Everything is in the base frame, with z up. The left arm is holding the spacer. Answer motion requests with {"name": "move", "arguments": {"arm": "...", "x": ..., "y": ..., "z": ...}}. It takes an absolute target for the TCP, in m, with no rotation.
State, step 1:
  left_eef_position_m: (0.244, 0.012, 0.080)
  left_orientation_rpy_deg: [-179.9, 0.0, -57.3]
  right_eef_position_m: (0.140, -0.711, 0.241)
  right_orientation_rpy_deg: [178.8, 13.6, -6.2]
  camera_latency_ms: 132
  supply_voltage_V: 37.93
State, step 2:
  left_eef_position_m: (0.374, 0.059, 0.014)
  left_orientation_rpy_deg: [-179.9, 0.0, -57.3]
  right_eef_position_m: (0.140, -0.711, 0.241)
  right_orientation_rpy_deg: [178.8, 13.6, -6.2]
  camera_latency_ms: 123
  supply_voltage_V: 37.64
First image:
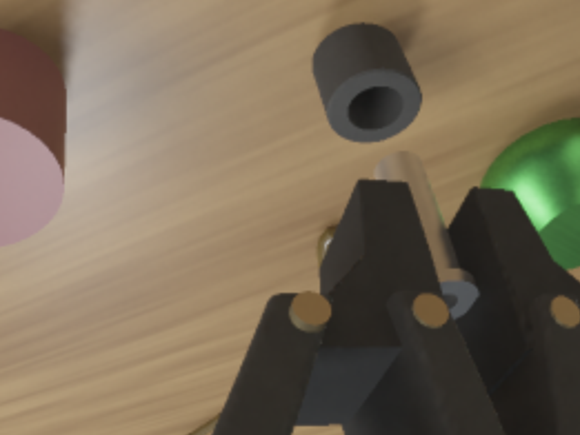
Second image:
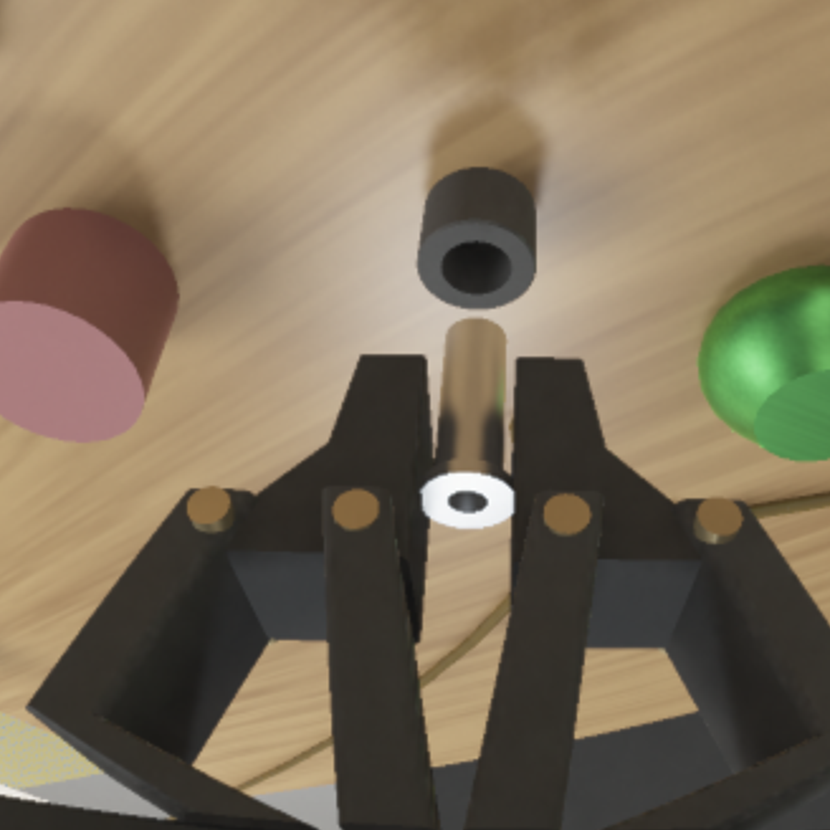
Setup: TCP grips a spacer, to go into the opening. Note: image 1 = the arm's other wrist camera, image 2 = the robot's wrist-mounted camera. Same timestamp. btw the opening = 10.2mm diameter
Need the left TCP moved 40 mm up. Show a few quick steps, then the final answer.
Now at (0.374, 0.059, 0.014)
Move by (0.000, 0.000, 0.040)
x: 0.374 + 0.000 = 0.374
y: 0.059 + 0.000 = 0.059
z: 0.014 + 0.040 = 0.054
So: {"name": "move", "arguments": {"arm": "left", "x": 0.374, "y": 0.059, "z": 0.054}}

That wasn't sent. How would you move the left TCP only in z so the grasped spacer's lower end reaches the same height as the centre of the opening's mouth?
{"name": "move", "arguments": {"arm": "left", "x": 0.374, "y": 0.059, "z": 0.000}}

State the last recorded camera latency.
123 ms
